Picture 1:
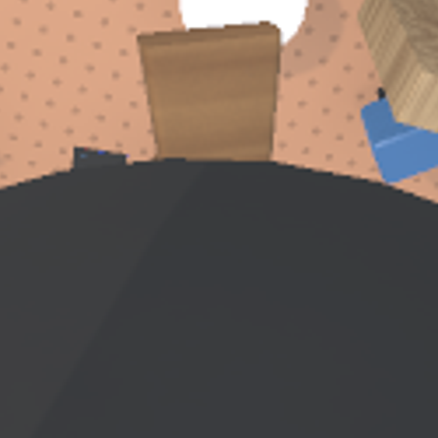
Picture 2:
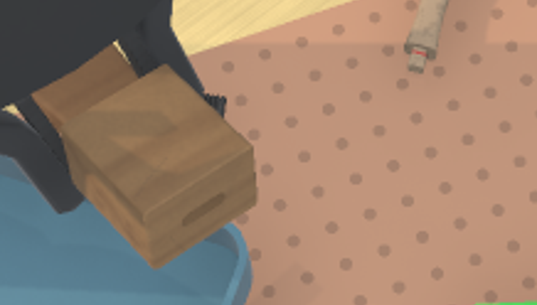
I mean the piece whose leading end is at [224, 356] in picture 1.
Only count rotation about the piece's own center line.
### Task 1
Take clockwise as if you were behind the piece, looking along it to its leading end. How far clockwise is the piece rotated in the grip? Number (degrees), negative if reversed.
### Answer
-14
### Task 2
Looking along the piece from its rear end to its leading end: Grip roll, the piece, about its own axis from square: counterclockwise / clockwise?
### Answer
counterclockwise
